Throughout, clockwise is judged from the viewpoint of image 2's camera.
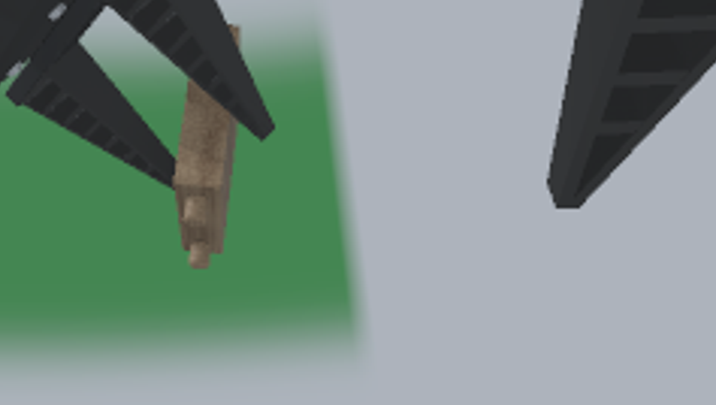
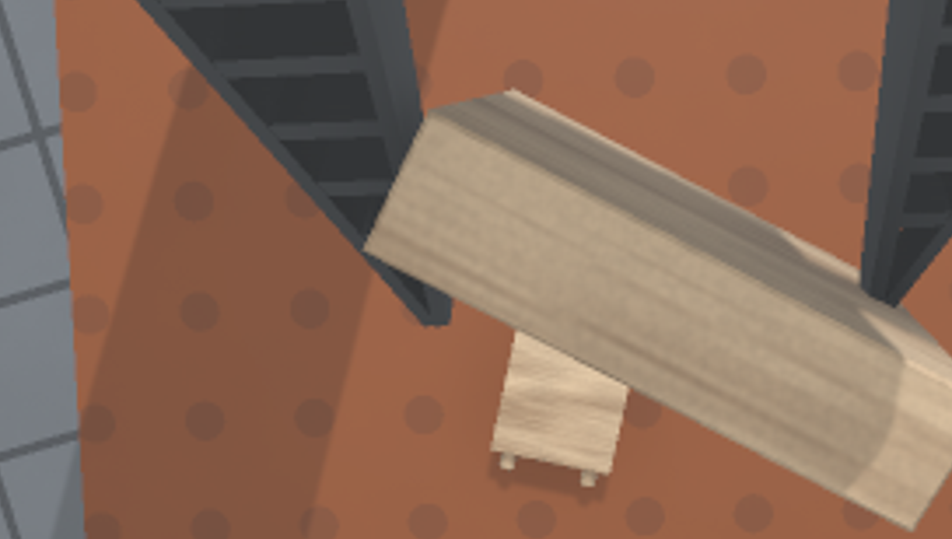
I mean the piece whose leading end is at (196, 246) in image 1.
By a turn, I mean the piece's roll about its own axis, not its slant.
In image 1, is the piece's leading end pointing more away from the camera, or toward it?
toward
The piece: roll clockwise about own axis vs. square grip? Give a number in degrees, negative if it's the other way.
29.7
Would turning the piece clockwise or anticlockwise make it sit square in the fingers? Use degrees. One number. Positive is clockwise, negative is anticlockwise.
-29.7
